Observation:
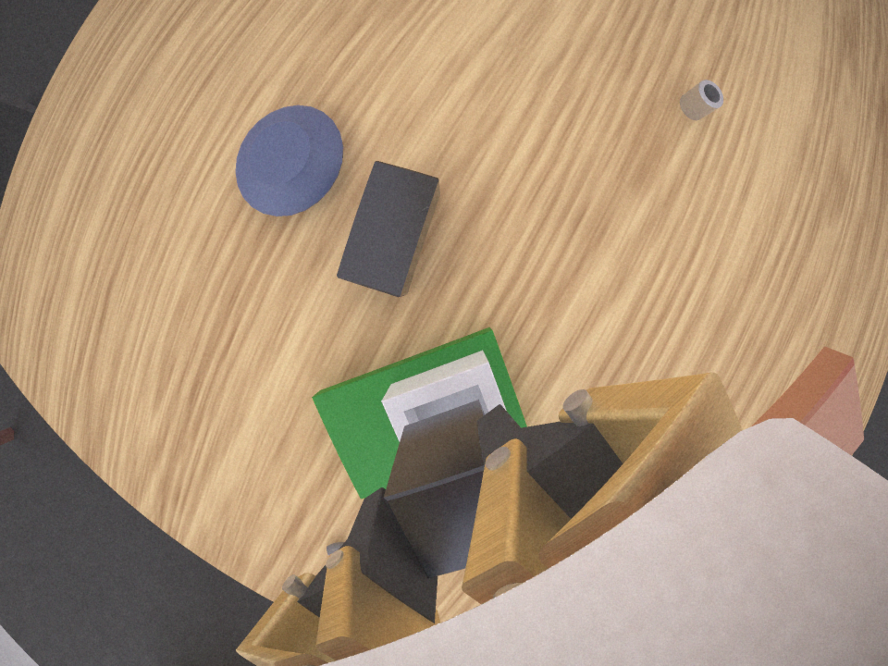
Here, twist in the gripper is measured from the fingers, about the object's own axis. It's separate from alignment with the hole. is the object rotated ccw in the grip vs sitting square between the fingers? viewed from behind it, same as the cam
no
